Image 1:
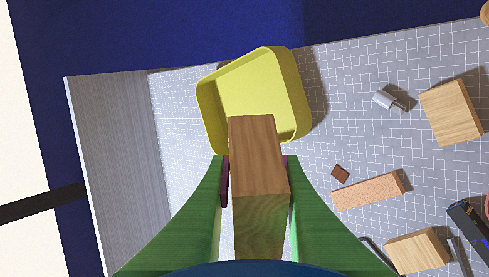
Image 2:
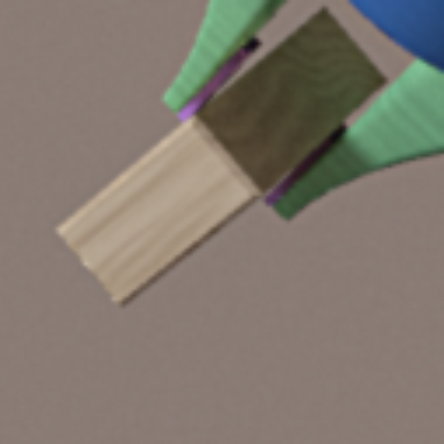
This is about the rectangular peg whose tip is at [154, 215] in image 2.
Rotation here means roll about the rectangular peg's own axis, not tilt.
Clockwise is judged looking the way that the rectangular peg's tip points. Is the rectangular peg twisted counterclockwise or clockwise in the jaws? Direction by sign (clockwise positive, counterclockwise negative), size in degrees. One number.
-6
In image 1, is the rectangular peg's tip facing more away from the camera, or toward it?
away
